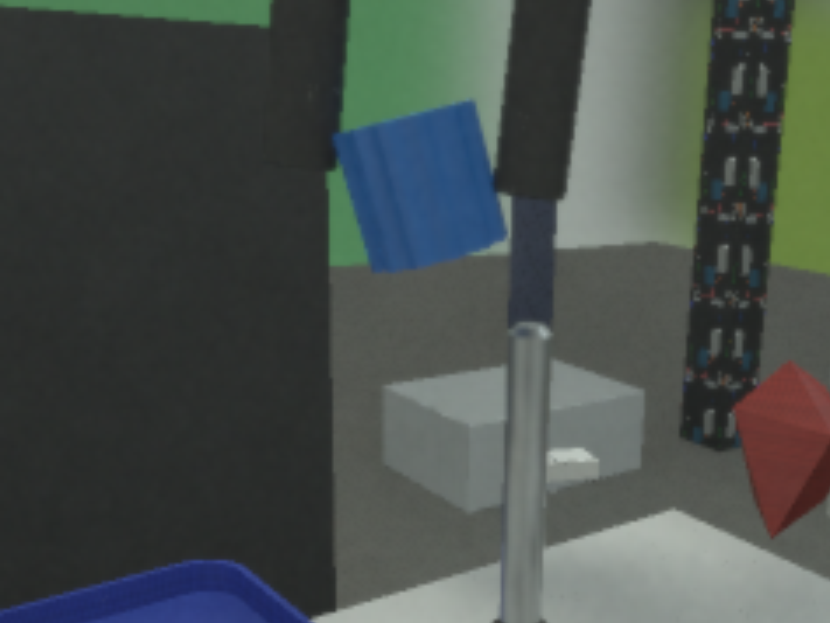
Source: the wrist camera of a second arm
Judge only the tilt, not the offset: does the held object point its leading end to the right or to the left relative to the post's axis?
Right
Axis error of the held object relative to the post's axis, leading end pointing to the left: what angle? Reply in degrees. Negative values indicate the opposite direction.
-15.8
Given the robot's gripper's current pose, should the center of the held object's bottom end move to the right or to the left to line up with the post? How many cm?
Right, 1.63 cm
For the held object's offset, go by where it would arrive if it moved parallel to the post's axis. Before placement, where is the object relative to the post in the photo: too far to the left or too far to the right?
It's too far to the left.
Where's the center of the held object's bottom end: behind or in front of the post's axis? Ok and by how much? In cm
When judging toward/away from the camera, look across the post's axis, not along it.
Unclear from this view: probably between 1.50 cm in front and 0.20 cm in front. A closer look or another angle would help.
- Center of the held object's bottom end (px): (439, 252)
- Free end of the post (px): (530, 325)
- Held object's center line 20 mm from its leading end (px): (408, 136)
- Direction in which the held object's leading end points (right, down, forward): [0.23, 0.93, 0.28]
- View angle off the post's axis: 77.5°
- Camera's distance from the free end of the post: 18.8 cm
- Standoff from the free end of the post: 1.38 cm
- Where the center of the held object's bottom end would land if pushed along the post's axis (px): (439, 330)
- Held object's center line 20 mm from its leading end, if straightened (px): (441, 133)
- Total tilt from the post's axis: 15.8°
